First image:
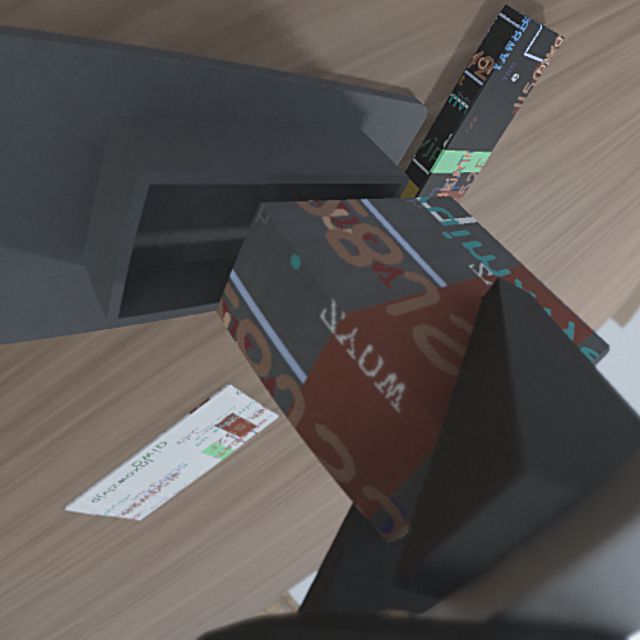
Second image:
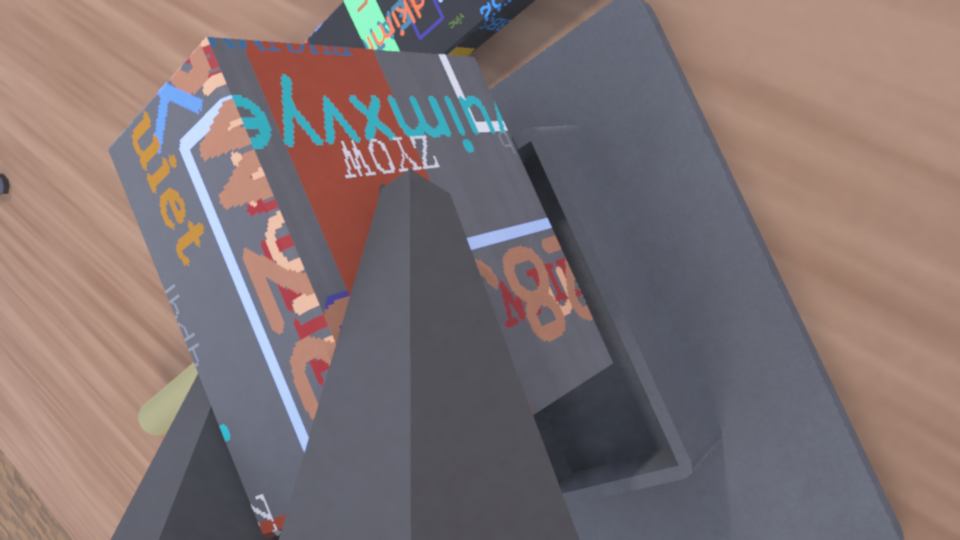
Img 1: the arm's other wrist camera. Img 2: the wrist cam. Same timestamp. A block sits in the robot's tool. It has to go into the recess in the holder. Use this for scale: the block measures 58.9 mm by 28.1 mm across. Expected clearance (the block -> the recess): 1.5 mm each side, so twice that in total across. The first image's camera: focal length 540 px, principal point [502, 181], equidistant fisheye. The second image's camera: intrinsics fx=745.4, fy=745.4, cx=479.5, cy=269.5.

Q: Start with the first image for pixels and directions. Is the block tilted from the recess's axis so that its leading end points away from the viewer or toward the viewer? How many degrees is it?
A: toward, 0.2°
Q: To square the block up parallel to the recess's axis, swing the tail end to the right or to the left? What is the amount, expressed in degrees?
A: right, 0.2°
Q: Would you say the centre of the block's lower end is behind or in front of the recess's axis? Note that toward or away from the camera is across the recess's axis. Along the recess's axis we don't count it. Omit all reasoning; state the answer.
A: behind
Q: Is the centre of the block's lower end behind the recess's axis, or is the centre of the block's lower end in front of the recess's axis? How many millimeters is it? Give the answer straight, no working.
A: behind, 14.4 mm
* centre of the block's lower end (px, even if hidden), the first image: [343, 245]
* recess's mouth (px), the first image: [270, 244]
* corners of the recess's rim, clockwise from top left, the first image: [149, 183], [401, 183], [346, 279], [117, 318]
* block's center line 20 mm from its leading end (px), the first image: [397, 308]
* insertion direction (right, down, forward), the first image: [-0.69, -0.61, 0.38]
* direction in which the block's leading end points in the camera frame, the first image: [-0.69, -0.61, 0.38]
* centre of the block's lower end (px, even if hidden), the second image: [487, 238]
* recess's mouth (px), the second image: [536, 328]
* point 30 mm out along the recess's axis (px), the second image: [435, 376]
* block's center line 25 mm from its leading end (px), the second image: [398, 261]
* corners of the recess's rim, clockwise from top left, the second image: [416, 213], [531, 140], [679, 465], [541, 498]
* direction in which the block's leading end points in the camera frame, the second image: [0.58, -0.18, 0.80]
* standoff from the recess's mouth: 2.5 mm
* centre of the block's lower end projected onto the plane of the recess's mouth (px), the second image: [495, 236]
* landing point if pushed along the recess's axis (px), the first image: [337, 237]
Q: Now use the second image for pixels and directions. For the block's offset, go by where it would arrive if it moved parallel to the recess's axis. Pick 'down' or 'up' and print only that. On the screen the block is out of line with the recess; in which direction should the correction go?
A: down
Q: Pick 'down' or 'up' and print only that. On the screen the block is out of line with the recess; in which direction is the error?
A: up
